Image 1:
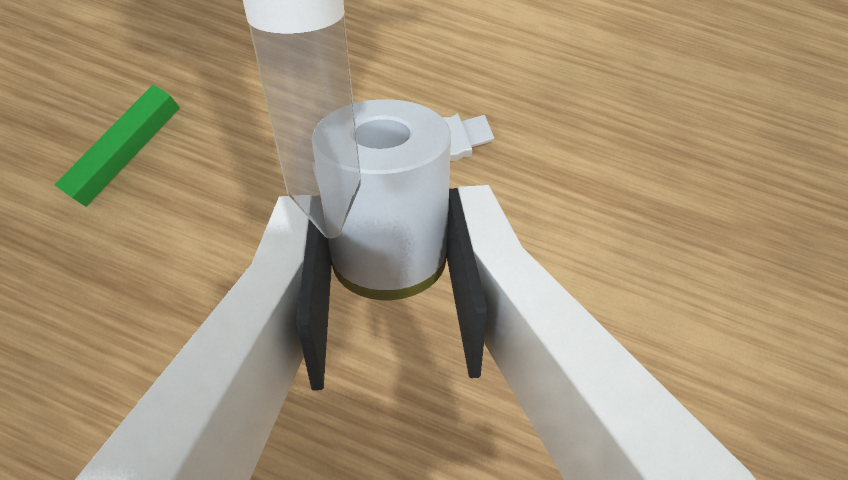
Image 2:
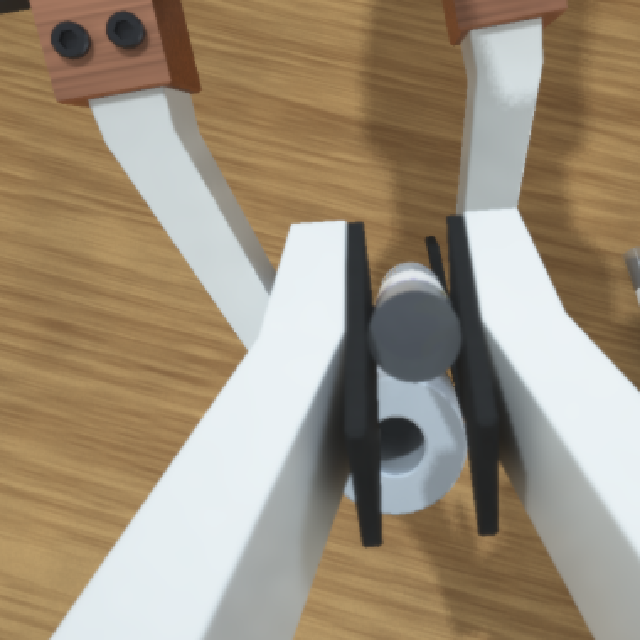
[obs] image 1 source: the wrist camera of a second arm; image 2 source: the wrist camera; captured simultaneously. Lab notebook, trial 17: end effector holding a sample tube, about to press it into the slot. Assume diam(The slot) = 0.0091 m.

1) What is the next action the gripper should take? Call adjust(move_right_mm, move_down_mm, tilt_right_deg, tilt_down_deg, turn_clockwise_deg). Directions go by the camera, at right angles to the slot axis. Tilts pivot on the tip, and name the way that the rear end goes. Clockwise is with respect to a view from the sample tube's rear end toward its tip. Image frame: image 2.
adjust(-2.3, 24.5, 0, 1, 0)
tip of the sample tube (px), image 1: (332, 232)
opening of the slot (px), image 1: (381, 131)
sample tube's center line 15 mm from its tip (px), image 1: (314, 127)
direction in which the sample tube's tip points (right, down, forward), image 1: [0.00, 0.73, 0.68]
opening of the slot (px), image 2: (396, 446)
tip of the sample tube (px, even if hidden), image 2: (409, 287)
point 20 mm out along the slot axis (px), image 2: (394, 488)
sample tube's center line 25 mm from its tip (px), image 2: (411, 304)
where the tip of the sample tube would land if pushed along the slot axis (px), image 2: (409, 287)
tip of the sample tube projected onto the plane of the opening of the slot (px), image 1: (332, 233)
